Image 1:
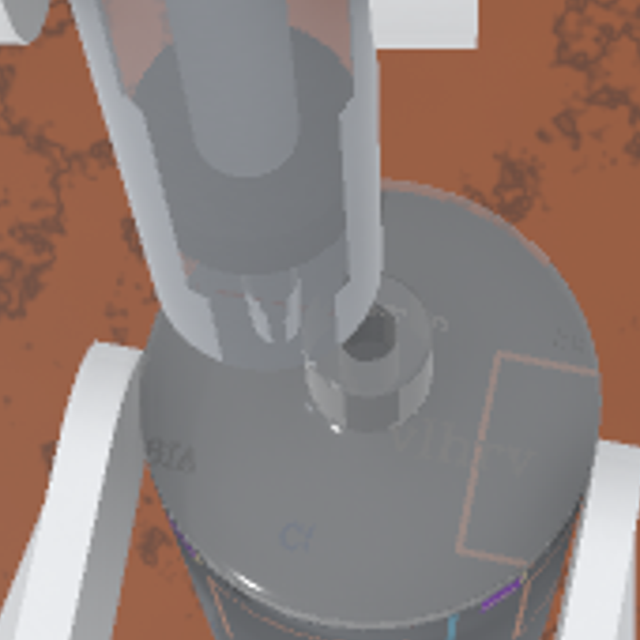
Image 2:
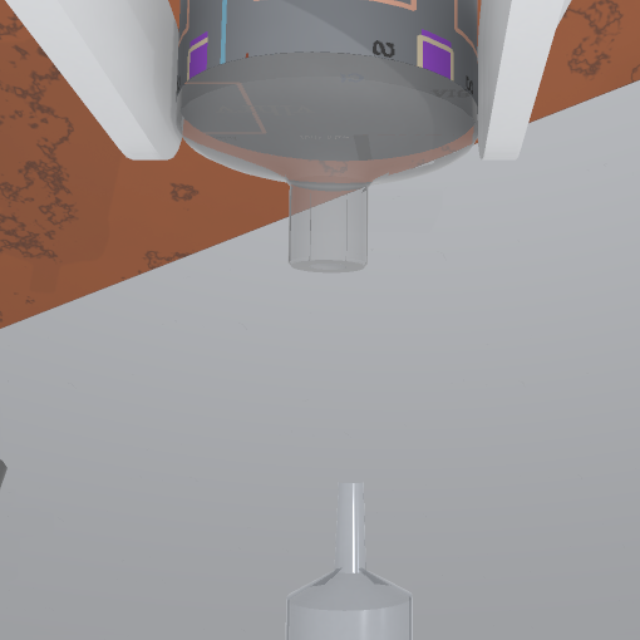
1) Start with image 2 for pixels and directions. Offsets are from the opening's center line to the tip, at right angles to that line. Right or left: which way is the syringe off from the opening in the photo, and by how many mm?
Right, 3.3 mm

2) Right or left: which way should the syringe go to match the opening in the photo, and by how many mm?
Left, 3.3 mm

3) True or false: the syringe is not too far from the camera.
True

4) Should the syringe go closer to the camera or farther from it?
Farther

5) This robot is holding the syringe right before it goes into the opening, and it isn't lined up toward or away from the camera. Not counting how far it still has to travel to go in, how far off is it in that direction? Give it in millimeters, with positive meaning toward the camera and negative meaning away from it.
+10.0 mm
